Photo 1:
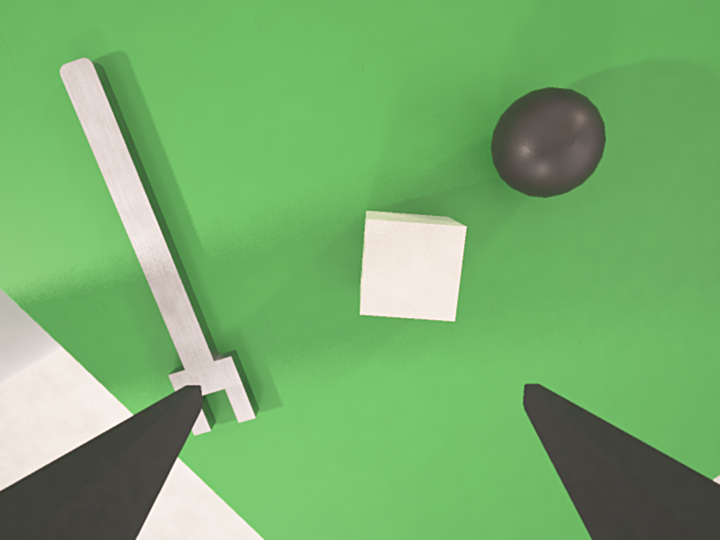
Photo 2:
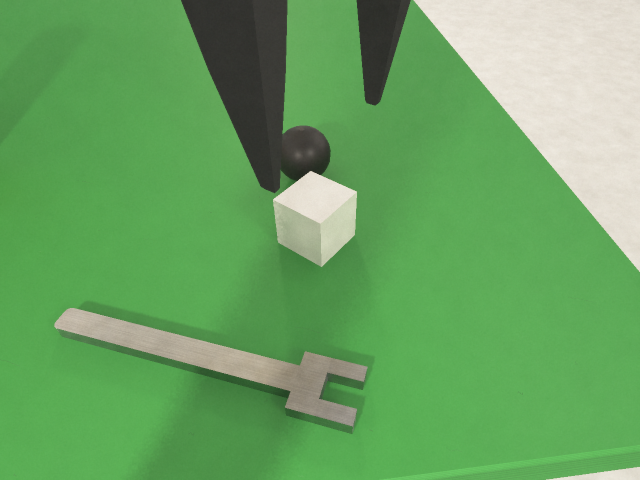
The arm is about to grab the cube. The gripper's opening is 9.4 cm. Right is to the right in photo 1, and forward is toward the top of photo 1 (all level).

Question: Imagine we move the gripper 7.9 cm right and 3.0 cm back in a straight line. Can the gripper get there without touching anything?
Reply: Yes
